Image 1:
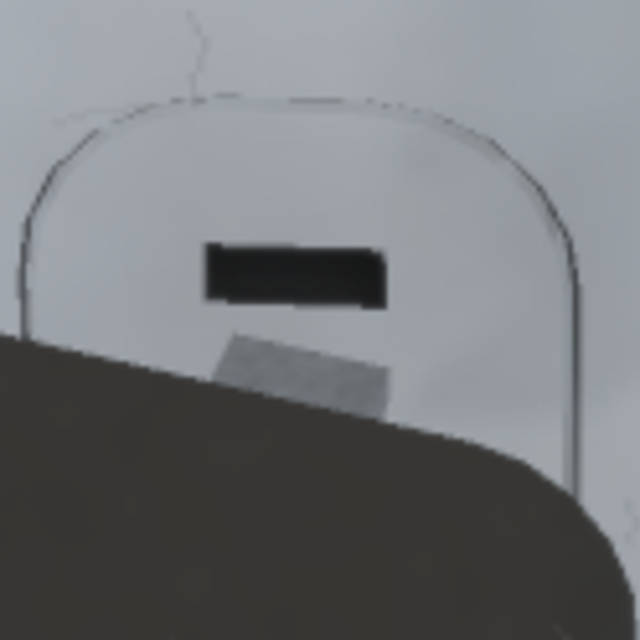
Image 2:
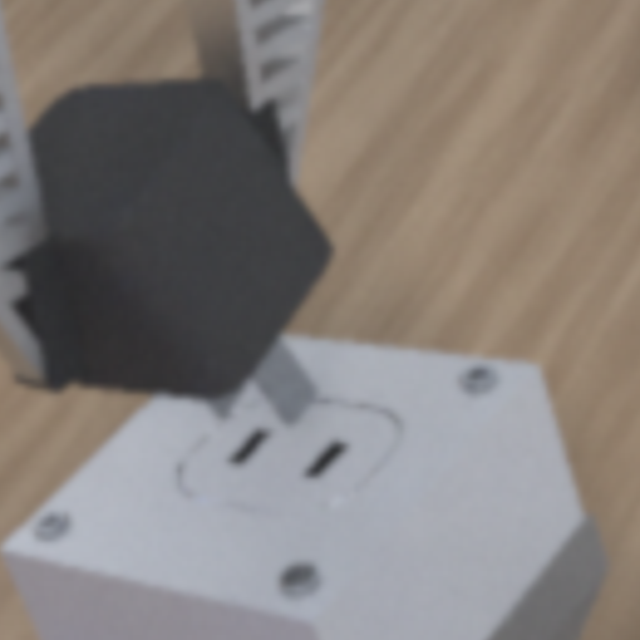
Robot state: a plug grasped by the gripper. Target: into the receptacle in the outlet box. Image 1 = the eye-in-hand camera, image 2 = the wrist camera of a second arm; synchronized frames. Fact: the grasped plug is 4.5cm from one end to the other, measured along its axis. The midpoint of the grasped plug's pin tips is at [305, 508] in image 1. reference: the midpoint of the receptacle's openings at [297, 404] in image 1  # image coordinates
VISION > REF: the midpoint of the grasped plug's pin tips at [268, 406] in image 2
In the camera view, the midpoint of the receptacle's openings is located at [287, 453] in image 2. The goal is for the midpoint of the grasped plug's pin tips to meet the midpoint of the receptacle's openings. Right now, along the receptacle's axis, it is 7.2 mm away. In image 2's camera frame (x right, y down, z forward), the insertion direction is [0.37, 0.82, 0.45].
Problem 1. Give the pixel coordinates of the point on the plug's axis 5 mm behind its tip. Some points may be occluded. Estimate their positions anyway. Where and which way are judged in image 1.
[275, 584]

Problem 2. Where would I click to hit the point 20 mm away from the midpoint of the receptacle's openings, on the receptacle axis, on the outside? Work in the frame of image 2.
[241, 328]

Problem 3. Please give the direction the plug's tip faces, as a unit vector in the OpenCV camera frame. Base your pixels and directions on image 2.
[0.56, 0.68, 0.47]

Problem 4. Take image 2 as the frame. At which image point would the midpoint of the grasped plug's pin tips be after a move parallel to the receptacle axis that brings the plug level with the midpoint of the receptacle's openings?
[284, 450]

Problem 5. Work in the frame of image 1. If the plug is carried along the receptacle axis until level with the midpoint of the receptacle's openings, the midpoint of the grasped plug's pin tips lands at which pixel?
[307, 390]

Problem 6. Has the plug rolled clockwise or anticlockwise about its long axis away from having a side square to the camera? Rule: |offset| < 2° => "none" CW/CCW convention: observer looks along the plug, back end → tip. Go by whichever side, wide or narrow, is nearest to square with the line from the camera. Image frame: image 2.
anticlockwise

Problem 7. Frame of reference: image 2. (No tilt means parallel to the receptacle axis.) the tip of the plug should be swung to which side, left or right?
left

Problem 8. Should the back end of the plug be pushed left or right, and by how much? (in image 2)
Right, 13°

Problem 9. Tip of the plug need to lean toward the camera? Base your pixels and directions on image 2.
Yes

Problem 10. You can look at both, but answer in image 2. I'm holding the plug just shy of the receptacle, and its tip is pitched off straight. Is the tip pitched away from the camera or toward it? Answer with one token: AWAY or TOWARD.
AWAY

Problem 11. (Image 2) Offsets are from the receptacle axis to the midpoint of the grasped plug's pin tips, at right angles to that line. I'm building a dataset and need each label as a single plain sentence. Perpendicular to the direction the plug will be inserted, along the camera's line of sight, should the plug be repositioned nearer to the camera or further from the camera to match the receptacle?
It should be repositioned nearer to the camera.

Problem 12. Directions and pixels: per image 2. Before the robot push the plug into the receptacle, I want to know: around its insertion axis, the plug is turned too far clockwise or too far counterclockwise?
Too far clockwise

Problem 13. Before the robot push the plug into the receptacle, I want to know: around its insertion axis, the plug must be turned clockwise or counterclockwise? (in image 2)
Counterclockwise

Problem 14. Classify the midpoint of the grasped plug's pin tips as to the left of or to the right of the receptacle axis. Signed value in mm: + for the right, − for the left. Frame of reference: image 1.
+0.4
